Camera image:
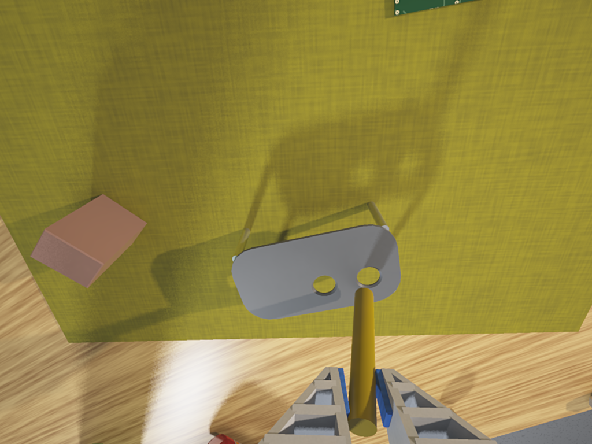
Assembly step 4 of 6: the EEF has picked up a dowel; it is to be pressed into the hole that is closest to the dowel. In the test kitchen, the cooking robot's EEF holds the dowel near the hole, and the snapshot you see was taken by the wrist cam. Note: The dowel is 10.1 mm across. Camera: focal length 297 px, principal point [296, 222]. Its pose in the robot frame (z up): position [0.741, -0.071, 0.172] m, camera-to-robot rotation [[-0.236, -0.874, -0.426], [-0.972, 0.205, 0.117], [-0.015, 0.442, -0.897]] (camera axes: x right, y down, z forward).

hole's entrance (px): [368, 277]
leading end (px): [364, 295]
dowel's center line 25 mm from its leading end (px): [363, 328]
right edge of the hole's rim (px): [380, 274]
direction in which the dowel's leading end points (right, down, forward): [0.21, -0.43, 0.88]
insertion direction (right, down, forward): [0.02, -0.44, 0.90]
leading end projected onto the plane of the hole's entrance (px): [361, 285]
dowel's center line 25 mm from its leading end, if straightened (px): [374, 330]
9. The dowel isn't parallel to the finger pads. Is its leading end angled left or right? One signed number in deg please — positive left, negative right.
-11
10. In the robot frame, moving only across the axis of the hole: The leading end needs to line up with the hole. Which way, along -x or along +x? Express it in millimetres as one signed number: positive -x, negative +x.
-4.6
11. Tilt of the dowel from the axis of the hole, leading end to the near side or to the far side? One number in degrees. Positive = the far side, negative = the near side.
4
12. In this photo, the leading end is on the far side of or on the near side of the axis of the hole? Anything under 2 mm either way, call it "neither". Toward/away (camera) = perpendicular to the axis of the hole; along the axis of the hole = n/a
far side
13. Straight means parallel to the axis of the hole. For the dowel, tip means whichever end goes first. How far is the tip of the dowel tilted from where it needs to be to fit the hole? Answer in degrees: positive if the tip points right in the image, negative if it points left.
+11°
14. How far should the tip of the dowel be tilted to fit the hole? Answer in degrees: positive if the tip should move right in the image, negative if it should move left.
-11°
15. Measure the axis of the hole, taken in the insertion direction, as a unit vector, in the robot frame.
[0.00, 0.00, -1.00]
